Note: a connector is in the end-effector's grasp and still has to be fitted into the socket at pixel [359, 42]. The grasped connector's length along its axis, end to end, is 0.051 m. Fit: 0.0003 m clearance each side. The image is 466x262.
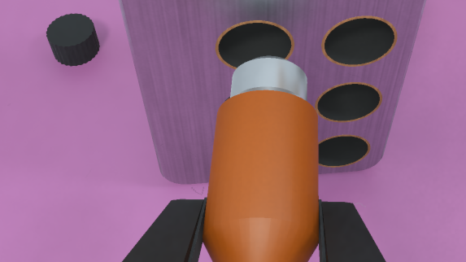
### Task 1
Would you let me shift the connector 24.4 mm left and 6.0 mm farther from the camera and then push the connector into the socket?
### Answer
Not yet. That move goes the wrong way. Swing the connector's rear end 6.7 deg right, pivoting on its tip. Shift the connector 24.4 mm right and 6.0 mm farther from the camera. Then slide it straight in.
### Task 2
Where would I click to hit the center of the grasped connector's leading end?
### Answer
(270, 71)
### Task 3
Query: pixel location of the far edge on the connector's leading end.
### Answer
(274, 86)
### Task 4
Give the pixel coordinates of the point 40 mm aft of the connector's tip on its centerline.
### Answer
(261, 224)
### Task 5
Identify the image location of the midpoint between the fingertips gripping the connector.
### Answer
(263, 210)
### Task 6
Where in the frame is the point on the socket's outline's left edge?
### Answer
(324, 47)
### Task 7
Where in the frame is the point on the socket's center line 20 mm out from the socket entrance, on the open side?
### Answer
(372, 102)
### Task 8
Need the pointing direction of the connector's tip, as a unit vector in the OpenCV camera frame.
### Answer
[-0.01, -0.76, 0.65]
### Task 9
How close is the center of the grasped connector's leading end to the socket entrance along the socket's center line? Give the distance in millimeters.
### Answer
10.1 mm
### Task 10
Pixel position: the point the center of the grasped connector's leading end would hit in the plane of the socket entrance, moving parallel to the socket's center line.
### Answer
(267, 41)
